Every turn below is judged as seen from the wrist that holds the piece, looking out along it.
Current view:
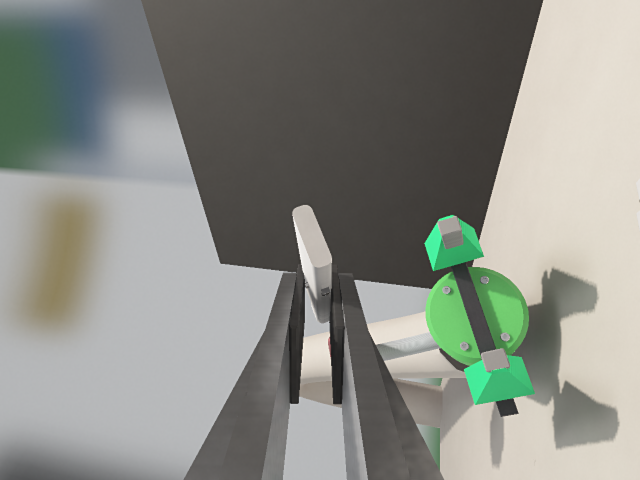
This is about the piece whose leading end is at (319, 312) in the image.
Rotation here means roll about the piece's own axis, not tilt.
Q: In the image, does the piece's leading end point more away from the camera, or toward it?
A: Away
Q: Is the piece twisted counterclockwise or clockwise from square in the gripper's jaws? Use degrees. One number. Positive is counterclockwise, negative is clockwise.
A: 21
